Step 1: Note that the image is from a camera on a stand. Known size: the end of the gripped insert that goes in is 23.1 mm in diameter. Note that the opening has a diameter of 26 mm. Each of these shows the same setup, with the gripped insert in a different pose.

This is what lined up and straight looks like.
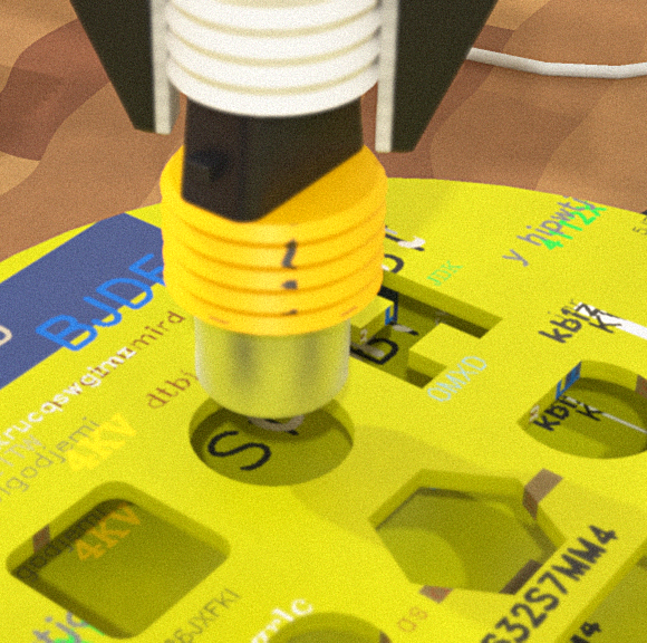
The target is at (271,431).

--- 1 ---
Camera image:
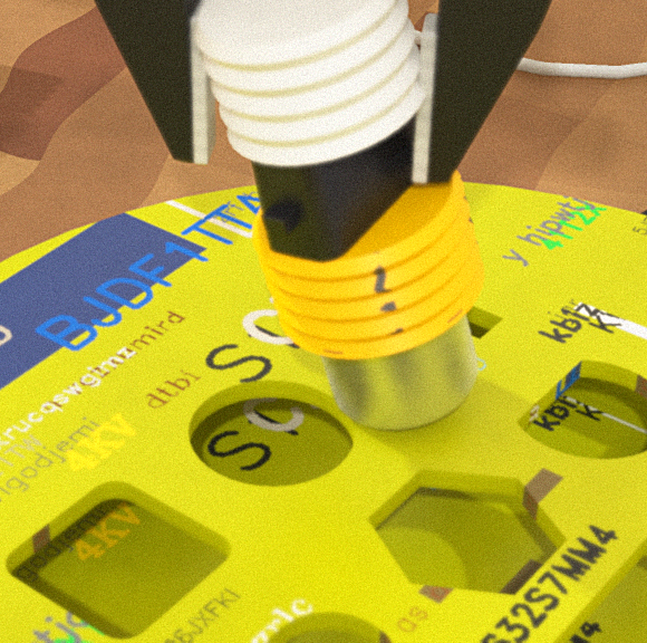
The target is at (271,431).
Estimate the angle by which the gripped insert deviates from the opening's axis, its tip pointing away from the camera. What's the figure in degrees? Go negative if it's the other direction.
3
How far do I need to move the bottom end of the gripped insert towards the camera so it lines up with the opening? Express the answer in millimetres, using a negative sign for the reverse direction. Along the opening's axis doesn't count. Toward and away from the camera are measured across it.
10
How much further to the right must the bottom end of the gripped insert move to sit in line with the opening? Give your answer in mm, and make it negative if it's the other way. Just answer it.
-21
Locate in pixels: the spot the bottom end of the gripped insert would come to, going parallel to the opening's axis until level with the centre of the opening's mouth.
(405,397)
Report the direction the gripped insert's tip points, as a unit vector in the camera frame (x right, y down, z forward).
[0.31, 0.77, 0.56]

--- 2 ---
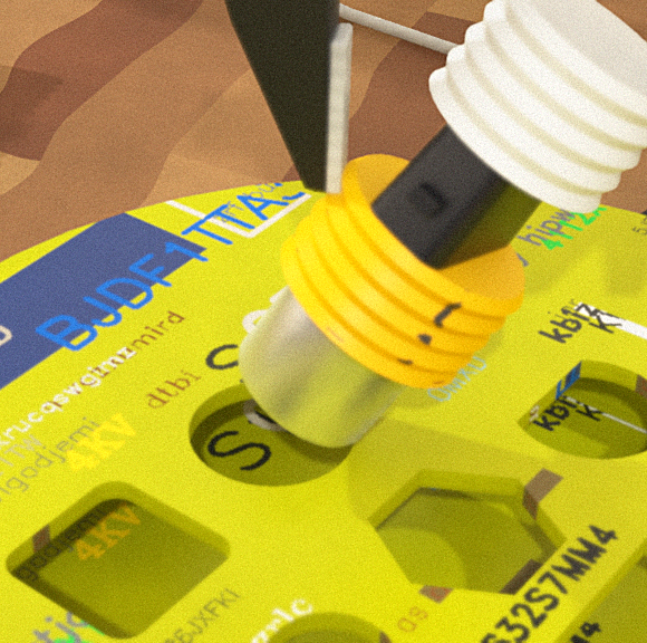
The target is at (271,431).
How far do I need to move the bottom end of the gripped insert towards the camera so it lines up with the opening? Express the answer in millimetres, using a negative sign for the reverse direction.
-1
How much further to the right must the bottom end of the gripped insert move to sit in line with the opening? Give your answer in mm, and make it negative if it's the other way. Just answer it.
-4
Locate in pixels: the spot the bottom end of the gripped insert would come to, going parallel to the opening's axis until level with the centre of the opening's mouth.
(297,434)
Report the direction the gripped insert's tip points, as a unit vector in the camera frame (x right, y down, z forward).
[-0.51, 0.68, 0.52]

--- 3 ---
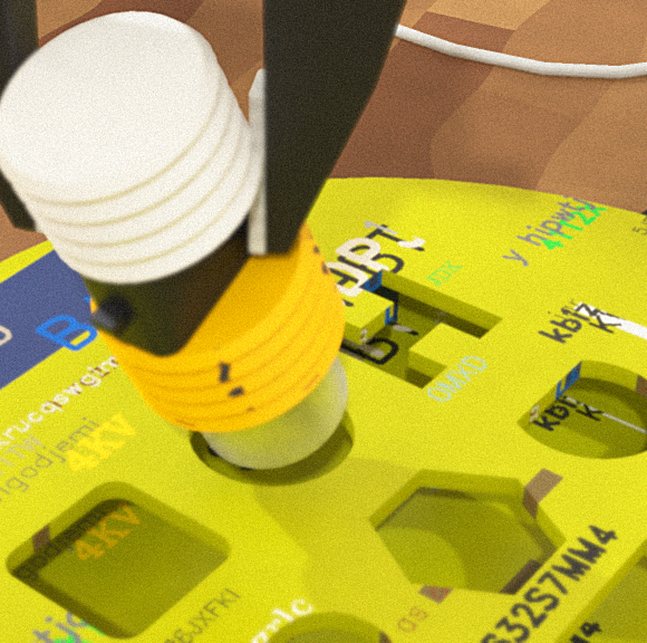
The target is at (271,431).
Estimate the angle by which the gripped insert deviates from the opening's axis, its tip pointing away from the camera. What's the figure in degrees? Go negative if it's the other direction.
19
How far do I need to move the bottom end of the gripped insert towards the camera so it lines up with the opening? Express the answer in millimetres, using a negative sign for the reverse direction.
-6
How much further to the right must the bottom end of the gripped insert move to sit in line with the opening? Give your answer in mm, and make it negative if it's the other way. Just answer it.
-1
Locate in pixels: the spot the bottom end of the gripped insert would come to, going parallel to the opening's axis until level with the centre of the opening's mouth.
(274,456)
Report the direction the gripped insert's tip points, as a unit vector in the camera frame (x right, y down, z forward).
[0.36, 0.56, 0.75]

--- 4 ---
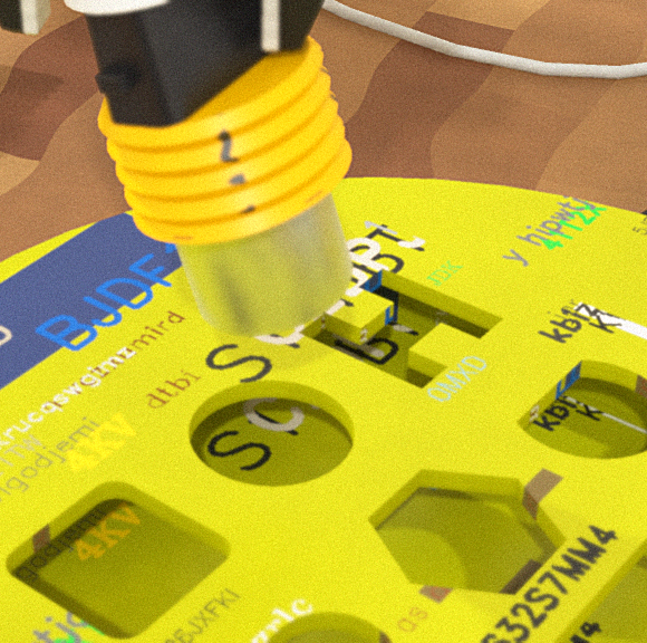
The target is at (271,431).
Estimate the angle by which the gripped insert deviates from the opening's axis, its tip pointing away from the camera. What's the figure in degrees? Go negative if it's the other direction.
-3
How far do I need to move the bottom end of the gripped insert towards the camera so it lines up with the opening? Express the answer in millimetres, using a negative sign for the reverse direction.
-2
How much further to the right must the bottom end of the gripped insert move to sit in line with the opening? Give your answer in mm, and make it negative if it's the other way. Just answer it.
-1
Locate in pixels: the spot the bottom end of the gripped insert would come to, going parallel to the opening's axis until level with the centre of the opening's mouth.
(275,439)
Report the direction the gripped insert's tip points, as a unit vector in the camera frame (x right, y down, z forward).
[0.32, 0.81, 0.49]

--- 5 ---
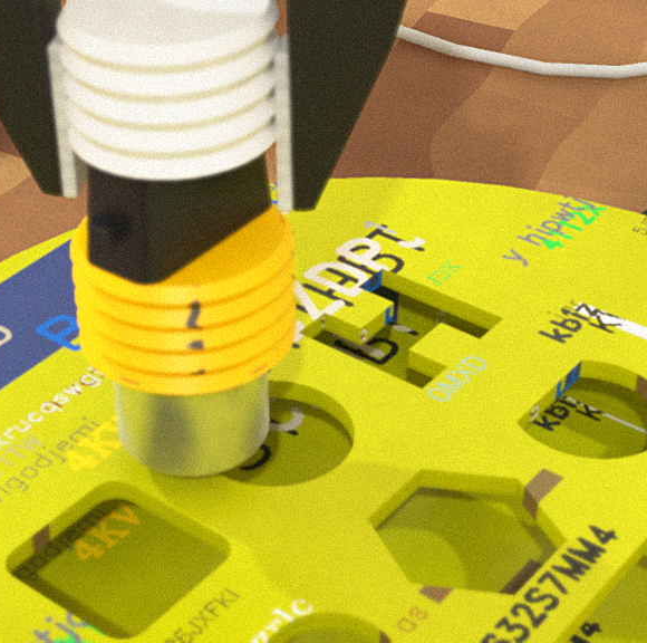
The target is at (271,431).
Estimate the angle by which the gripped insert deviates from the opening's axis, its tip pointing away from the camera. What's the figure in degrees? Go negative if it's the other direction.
-1
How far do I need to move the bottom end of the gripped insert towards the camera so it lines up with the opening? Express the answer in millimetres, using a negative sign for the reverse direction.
-5
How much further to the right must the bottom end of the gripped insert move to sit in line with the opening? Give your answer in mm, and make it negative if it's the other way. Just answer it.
12
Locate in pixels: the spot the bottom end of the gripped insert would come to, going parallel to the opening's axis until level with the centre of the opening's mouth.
(194,451)
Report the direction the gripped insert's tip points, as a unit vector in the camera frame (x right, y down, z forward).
[0.07, 0.82, 0.56]
